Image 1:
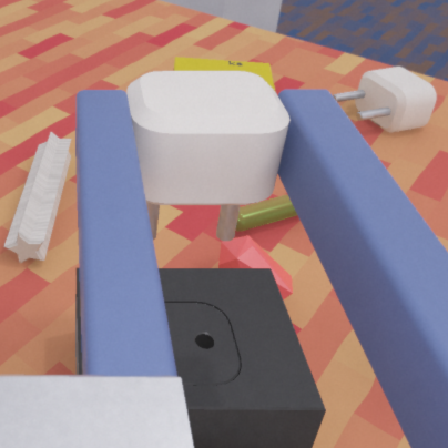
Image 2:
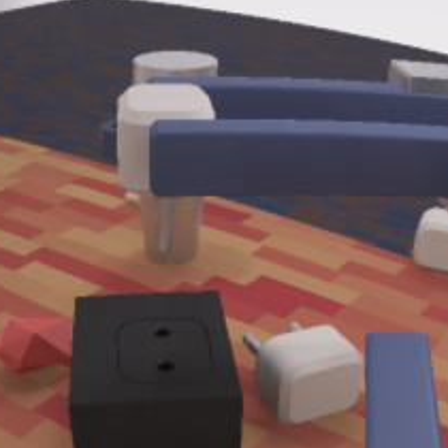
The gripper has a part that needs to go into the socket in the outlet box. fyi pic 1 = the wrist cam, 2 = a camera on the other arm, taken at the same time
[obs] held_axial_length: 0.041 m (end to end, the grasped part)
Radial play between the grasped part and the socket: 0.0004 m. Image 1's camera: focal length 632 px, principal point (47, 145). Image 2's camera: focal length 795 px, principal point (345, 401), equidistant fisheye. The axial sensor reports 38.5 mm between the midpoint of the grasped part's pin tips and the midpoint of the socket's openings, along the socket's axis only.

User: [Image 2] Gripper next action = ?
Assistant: It's lined up and straight, so push it straight in.

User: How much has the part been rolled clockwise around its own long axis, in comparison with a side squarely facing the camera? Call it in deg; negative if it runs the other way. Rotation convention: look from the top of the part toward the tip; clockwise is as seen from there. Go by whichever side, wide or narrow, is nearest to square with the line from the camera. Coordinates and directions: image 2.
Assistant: -3
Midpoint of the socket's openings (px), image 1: (170, 340)
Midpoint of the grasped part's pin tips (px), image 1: (186, 236)
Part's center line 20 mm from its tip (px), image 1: (195, 170)
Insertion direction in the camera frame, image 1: [0.01, 0.84, 0.55]
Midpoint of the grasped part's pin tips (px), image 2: (163, 234)
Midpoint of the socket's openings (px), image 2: (163, 348)
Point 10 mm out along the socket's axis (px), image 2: (163, 320)
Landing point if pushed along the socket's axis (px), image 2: (164, 348)
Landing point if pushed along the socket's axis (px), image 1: (171, 340)
